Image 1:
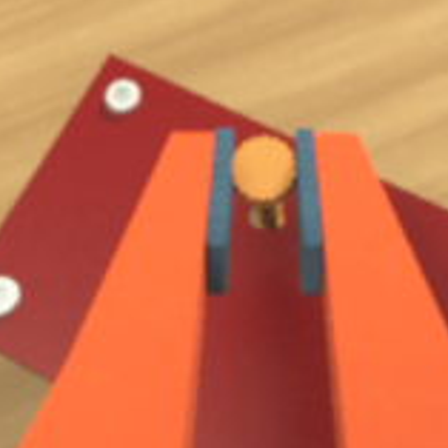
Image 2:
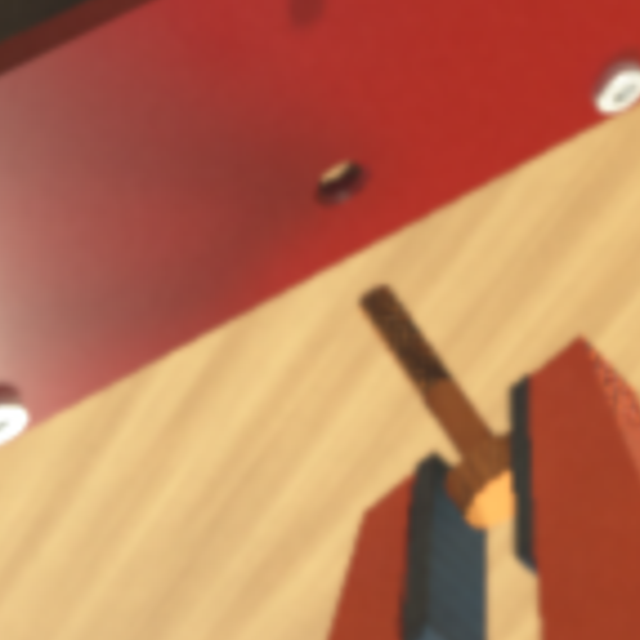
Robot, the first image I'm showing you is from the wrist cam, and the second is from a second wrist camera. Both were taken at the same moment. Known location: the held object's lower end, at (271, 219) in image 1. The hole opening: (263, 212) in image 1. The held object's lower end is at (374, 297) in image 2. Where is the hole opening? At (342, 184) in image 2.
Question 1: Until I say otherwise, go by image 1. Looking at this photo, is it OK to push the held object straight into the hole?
No. Swing the held object's rear end 3° to the right and 3° away from the viewer, pivoting on its leading end. Shift the held object 1.1 mm to the left and 5.3 mm away from the viewer. Then push it straight in.
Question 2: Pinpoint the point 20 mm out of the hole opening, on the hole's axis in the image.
(263, 153)
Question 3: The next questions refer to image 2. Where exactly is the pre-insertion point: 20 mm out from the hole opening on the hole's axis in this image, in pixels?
(469, 378)
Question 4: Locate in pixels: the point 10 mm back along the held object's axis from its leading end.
(442, 395)
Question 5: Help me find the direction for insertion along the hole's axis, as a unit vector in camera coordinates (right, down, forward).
[-0.52, -0.77, 0.36]
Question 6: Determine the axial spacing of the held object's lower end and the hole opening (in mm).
12.4
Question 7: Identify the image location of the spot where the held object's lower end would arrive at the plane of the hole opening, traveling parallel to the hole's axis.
(296, 175)
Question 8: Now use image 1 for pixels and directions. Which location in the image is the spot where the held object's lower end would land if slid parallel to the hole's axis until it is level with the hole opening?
(271, 252)
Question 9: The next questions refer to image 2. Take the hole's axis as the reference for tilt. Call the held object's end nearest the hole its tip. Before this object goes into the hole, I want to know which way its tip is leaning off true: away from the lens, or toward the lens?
Away from the lens
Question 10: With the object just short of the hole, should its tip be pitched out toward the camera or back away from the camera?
Out toward the camera
